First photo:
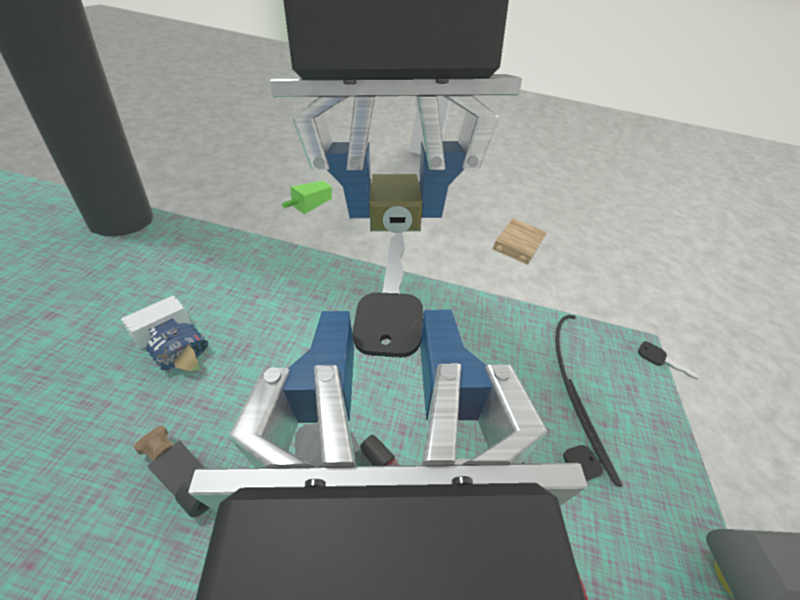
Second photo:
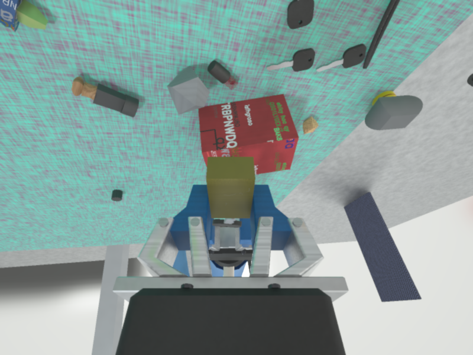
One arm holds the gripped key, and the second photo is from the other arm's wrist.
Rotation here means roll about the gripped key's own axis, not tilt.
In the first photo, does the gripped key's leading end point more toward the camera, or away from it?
Away
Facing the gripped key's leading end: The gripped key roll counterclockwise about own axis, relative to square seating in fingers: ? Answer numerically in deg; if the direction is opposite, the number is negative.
-4
